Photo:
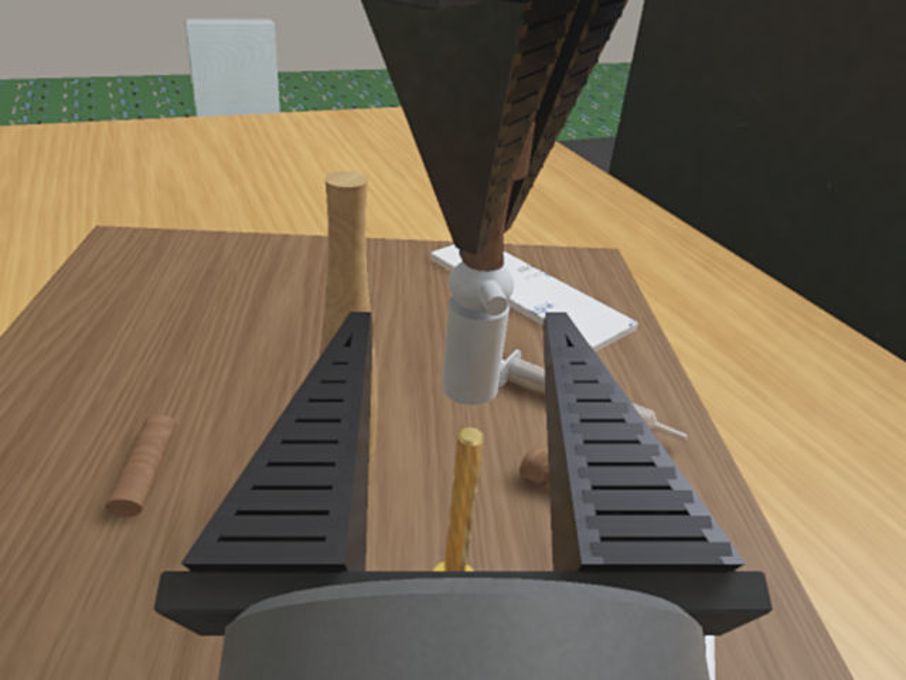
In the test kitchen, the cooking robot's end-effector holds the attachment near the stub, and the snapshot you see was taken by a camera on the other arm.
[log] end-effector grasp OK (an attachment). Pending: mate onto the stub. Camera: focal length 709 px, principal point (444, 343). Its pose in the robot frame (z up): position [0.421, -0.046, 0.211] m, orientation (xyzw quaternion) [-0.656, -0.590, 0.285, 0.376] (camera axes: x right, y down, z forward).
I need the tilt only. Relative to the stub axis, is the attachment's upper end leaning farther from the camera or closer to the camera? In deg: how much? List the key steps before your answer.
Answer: If it were straight, the attachment would be seen about 53° from end-on
It's seen about 53° from end-on
Its upper end leans 53 - 53 = 0°
=> 0°

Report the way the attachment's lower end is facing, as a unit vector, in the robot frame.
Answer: [0.00, 0.00, -1.00]

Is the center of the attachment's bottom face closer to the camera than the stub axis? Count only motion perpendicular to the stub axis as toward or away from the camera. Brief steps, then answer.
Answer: Lower end at (469, 388), stub at (470, 434)
Gap along the axis ≈ 11.0 mm
Pushed straight on, it lands at (465, 422)
Its miss has a component of 11.3 px farther from the camera
Scale that way ≈ 2.58 px/mm
Offset = 11.3 / 2.58 = 4.4 mm
=> no

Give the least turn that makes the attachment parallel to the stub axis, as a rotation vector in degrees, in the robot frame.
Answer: [0, 0, 0]

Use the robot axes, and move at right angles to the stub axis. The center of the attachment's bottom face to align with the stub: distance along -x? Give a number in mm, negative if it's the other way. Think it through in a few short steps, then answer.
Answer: Move right ≈ 1.7 mm, along [0.24, 0.97, 0.00]
Move farther from the camera ≈ -4.4 mm, along [-0.97, 0.24, 0.00]
x: 1.7 × 0.24 + -4.4 × -0.97 = 4.7 mm
=> -4.7

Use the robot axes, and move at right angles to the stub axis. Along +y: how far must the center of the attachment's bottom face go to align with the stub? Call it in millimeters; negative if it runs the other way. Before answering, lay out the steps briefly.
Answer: Move right ≈ 1.7 mm, along [0.24, 0.97, 0.00]
Move farther from the camera ≈ -4.4 mm, along [-0.97, 0.24, 0.00]
y: 1.7 × 0.97 + -4.4 × 0.24 = 0.6 mm
=> 0.6

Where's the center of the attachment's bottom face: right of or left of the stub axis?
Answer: left

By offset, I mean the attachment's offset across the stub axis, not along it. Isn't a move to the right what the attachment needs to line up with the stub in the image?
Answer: Yes

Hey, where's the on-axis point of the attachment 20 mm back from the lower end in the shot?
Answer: (477, 319)

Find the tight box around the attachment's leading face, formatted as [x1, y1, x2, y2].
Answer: [441, 371, 497, 406]

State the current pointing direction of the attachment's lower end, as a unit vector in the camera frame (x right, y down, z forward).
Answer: [-0.07, 0.83, 0.56]

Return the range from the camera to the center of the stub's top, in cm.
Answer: 17.9 cm
